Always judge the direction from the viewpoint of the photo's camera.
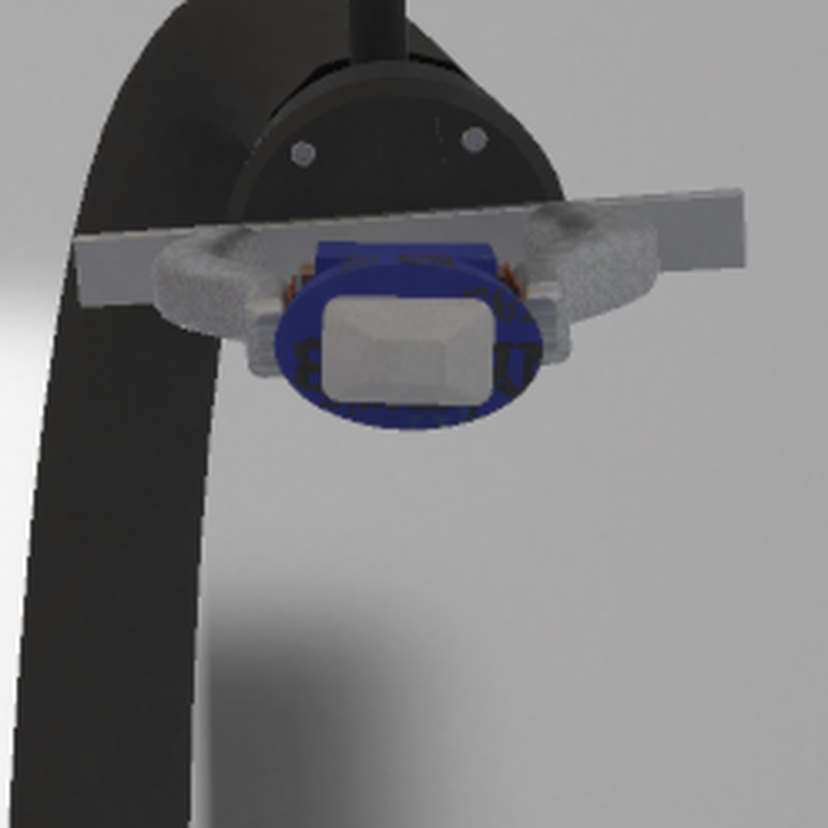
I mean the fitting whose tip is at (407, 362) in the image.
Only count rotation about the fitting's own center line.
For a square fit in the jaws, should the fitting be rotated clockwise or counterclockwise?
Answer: Counterclockwise

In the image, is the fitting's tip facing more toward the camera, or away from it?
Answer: Toward
